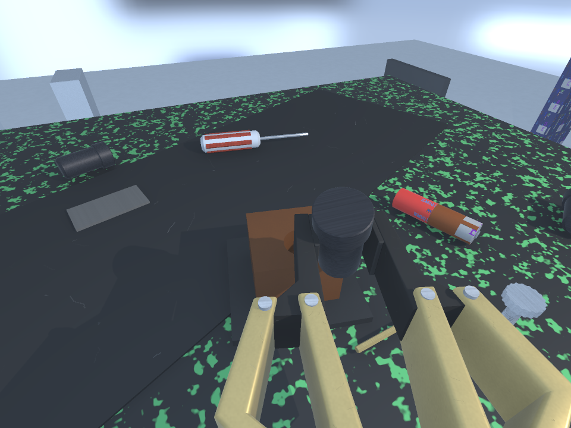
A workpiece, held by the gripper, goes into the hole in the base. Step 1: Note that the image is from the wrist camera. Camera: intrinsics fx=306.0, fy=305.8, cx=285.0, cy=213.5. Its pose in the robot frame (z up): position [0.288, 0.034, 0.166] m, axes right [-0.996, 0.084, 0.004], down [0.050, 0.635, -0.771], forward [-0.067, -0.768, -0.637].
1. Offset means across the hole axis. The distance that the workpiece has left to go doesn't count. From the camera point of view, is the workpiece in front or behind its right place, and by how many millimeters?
In front, 16.1 mm

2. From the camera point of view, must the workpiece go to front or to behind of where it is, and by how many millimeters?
To behind, 16.1 mm

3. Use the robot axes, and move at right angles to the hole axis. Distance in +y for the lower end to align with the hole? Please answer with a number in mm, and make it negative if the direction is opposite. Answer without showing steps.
-20.7

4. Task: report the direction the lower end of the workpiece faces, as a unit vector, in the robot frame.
[-0.13, -0.25, -0.96]

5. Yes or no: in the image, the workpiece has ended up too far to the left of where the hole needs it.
No

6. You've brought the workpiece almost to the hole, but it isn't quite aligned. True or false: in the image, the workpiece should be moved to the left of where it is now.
True

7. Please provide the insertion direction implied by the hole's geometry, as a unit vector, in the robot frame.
[0.00, 0.00, -1.00]

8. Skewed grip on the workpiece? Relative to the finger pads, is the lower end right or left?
right

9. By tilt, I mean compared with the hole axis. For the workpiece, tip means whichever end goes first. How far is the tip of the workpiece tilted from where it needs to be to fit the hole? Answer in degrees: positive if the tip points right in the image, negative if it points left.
+3.8°

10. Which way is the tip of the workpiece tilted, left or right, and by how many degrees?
Right, 3.8 degrees

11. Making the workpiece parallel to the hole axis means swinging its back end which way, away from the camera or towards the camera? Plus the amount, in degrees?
16.0° away

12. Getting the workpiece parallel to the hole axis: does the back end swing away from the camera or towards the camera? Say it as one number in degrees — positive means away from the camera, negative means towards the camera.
16.0

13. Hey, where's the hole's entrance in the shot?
(302, 241)

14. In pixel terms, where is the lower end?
(338, 260)

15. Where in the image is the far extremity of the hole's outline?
(304, 229)

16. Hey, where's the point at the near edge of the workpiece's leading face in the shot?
(338, 276)

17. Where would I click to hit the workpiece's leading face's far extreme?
(339, 246)

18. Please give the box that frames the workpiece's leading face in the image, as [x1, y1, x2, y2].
[322, 246, 355, 276]

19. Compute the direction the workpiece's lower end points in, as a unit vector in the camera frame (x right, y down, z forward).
[0.11, 0.57, 0.81]

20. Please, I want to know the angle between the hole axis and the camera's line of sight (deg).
45.4

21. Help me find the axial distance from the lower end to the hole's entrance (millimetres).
5.2

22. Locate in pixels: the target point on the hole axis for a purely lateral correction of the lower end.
(302, 235)

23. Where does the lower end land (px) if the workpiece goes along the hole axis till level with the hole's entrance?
(337, 267)
